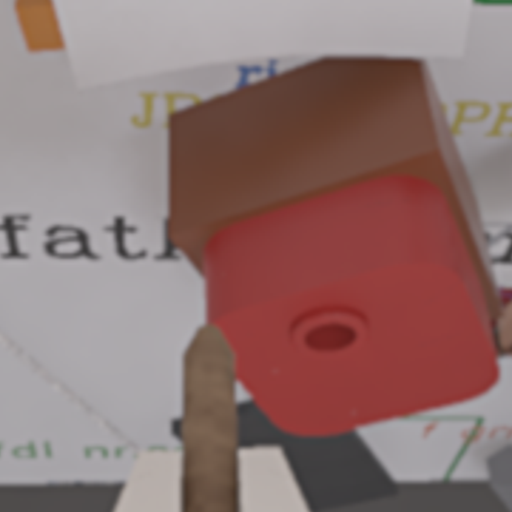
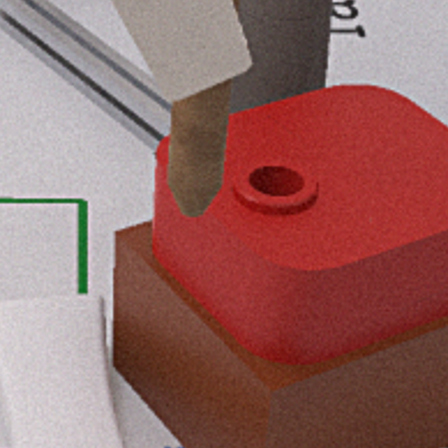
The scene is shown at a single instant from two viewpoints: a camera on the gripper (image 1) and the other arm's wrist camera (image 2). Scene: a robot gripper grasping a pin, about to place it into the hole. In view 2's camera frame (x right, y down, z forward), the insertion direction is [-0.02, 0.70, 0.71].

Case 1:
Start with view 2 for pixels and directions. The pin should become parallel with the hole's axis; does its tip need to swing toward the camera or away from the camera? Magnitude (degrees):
Toward, 0.7 degrees

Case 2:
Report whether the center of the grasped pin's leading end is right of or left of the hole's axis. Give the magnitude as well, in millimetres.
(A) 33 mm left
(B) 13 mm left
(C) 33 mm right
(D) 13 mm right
B

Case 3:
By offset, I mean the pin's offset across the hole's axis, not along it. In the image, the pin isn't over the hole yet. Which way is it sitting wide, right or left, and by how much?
Left, 13 mm

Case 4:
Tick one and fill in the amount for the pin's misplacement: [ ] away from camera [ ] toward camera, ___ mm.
Toward camera, 25 mm

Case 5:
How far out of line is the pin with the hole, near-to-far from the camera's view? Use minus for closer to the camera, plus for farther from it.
-25 mm

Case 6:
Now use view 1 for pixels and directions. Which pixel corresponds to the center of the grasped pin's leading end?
(208, 330)

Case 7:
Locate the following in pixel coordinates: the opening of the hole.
(330, 337)

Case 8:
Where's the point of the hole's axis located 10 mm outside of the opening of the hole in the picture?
(335, 385)

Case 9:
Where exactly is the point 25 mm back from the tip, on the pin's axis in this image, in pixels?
(210, 473)

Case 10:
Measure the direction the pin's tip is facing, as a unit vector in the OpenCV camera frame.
[-0.03, -0.84, 0.55]

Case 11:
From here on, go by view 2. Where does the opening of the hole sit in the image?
(276, 180)

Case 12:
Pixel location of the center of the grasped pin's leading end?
(192, 210)

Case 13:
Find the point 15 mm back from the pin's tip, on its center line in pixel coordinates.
(199, 122)

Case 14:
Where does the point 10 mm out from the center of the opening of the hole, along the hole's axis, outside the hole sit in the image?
(282, 128)

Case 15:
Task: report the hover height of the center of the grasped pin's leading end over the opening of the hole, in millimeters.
9 mm

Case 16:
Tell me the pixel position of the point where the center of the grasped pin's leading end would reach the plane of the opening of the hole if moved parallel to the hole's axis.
(188, 261)

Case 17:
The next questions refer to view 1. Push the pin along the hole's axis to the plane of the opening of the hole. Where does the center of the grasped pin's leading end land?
(206, 283)
